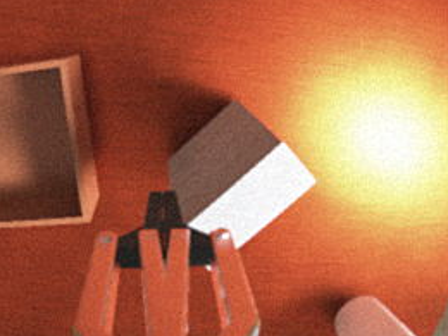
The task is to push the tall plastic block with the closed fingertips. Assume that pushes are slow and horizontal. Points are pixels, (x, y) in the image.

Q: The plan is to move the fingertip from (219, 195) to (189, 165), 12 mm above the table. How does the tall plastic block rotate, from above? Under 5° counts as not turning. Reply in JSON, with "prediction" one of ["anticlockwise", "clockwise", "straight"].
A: {"prediction": "clockwise"}
